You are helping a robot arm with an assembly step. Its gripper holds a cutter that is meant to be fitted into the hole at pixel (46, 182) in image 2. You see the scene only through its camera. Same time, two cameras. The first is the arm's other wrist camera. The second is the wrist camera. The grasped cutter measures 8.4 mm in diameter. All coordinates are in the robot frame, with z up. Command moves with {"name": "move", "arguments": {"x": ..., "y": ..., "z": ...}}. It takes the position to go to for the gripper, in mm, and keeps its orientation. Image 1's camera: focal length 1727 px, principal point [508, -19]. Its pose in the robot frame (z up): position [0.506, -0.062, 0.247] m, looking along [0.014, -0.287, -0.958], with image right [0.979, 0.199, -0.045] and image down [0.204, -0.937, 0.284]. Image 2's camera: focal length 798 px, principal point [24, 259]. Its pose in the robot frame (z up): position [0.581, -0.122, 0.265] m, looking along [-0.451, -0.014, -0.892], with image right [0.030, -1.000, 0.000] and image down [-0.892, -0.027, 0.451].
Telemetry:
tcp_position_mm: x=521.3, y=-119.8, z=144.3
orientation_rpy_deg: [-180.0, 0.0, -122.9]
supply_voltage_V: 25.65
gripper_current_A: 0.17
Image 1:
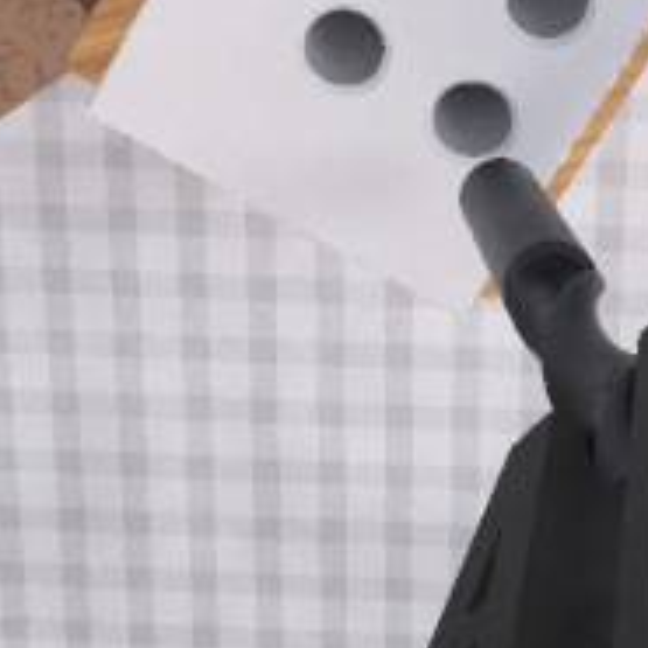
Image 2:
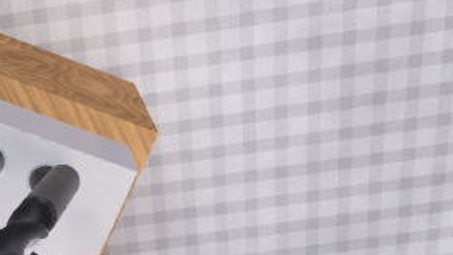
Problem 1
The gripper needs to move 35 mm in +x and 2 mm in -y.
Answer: {"name": "move", "arguments": {"x": 556.3, "y": -121.8, "z": 144.3}}
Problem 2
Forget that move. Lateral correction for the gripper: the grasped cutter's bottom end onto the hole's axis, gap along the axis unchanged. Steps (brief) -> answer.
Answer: Now at x=521.3, y=-119.8, z=144.3
Move by x=-4.2, y=3.9, z=0.0
x: 521.3 - 4.2 = 517.1
y: -119.8 + 3.9 = -115.9
z: 144.3 + 0.0 = 144.3
Answer: {"name": "move", "arguments": {"x": 517.1, "y": -115.9, "z": 144.3}}
